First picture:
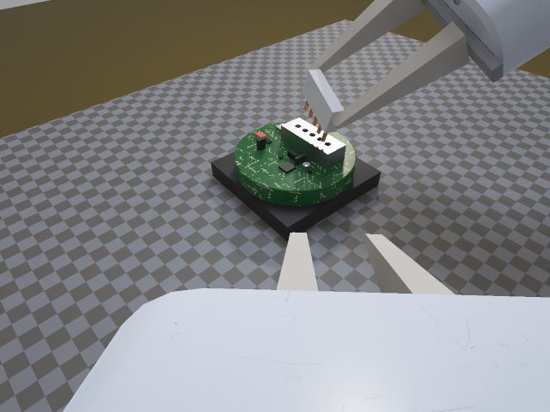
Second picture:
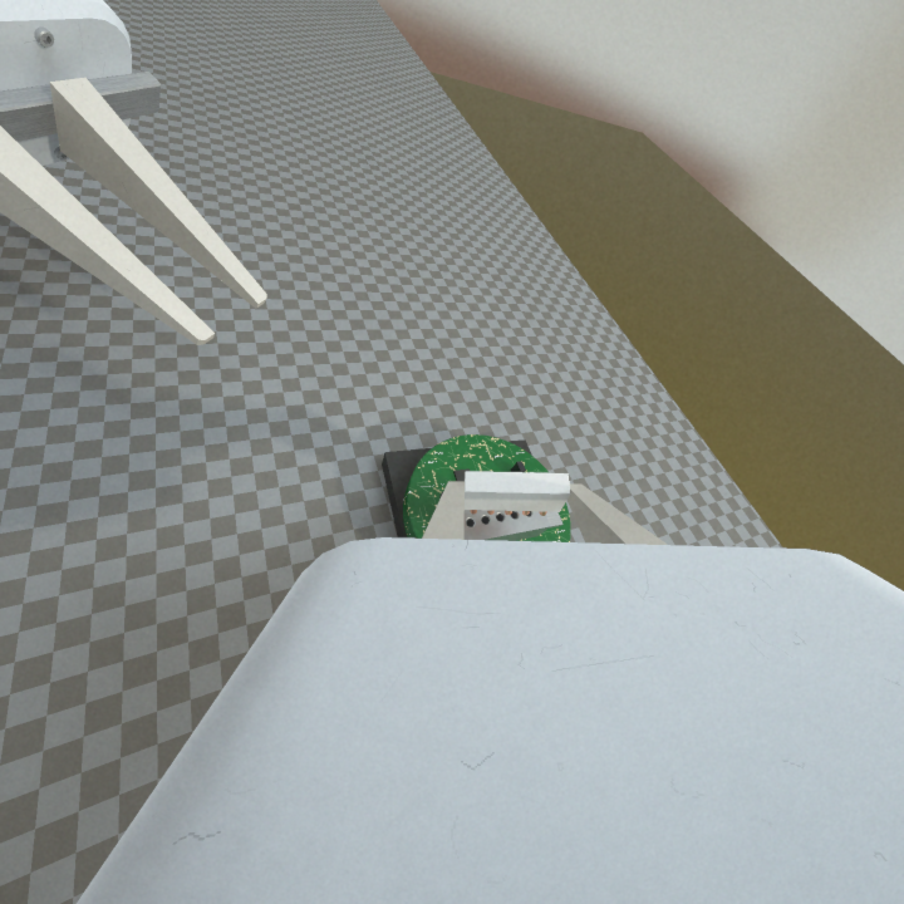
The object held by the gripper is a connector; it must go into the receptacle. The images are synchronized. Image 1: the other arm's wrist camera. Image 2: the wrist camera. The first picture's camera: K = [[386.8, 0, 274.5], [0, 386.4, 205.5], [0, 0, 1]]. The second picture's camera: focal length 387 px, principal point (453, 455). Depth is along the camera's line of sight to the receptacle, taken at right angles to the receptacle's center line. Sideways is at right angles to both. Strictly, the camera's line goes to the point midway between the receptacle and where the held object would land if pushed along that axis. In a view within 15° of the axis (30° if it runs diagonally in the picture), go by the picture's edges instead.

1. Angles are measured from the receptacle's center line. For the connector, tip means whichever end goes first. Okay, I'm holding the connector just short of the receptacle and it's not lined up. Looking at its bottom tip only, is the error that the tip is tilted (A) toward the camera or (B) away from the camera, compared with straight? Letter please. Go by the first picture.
B
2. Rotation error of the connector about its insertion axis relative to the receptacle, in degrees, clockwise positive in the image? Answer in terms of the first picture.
+18
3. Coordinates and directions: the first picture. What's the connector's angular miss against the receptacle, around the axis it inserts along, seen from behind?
18 degrees clockwise
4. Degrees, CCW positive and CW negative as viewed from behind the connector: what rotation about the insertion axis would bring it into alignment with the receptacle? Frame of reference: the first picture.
18°
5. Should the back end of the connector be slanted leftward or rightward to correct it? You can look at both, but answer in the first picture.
It should be slanted leftward.
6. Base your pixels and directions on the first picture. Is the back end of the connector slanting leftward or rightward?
It slants rightward.
